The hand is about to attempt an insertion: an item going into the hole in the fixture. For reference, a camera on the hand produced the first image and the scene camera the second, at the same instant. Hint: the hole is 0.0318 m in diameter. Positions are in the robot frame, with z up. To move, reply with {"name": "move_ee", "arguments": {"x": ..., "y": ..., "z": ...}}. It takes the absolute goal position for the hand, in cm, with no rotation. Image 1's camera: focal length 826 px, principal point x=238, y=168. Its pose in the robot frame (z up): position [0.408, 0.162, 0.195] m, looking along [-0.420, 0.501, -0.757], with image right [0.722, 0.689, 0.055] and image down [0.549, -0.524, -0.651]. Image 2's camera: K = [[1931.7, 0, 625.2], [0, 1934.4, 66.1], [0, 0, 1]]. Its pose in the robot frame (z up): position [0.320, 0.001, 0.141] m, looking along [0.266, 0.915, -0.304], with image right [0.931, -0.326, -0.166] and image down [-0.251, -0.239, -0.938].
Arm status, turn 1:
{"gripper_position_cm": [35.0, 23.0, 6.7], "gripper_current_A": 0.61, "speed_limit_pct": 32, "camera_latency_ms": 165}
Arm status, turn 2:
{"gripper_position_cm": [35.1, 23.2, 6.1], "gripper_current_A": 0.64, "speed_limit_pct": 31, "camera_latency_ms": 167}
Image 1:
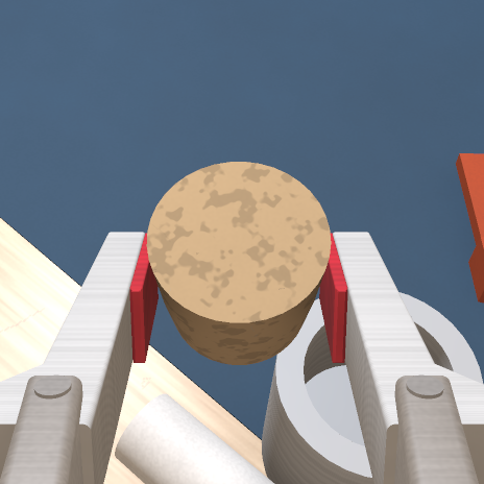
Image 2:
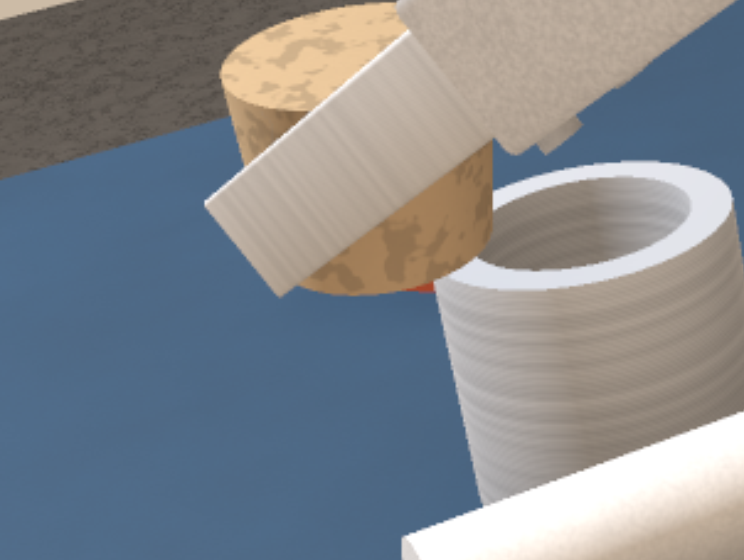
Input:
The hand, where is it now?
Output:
[35.1, 23.2, 6.1]

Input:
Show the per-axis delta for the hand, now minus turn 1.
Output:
[0.1, 0.2, -0.6]
